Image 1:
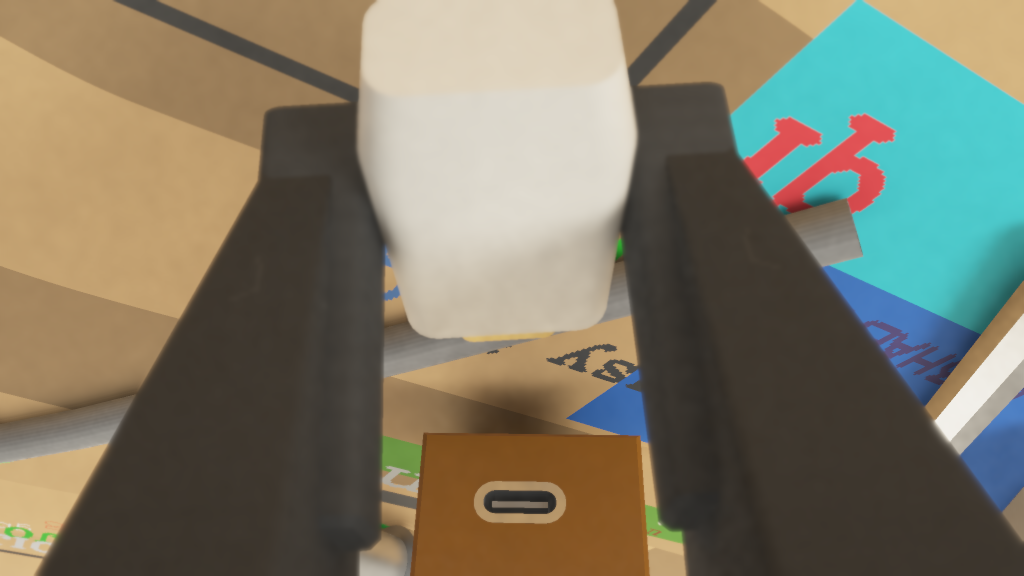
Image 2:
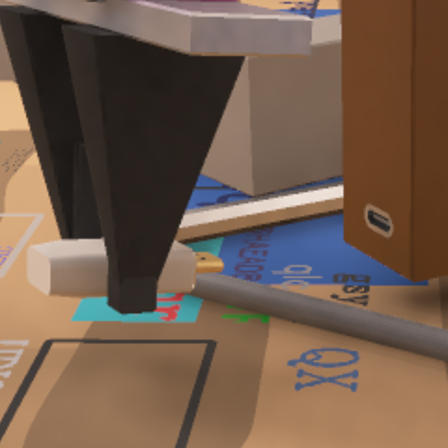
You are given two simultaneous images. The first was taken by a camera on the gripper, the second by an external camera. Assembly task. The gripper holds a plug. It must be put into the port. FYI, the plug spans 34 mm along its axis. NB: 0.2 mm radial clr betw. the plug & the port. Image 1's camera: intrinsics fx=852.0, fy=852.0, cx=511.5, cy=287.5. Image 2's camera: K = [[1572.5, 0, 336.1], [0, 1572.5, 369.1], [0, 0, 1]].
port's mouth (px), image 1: (519, 502)
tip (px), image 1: (508, 327)
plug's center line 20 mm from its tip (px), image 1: (500, 197)
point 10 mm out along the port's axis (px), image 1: (518, 467)
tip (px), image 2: (214, 261)
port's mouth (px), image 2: (378, 220)
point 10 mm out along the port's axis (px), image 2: (334, 229)
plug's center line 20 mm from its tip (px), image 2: (114, 266)
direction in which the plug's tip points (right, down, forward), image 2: [0.87, -0.08, 0.49]
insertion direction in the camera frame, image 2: [0.87, -0.21, 0.44]
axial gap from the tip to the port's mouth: 36 mm
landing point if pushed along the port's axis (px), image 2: (379, 228)
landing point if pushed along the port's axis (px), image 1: (516, 490)

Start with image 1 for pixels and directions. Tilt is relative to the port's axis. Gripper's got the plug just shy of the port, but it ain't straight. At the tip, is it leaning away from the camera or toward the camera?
Away

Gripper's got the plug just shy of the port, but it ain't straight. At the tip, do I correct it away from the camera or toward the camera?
Toward

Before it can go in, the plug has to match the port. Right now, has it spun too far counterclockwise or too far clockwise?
counterclockwise

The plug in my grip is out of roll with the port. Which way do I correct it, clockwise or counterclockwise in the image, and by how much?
Clockwise, by 4°.

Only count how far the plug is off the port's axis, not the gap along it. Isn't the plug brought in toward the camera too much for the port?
No
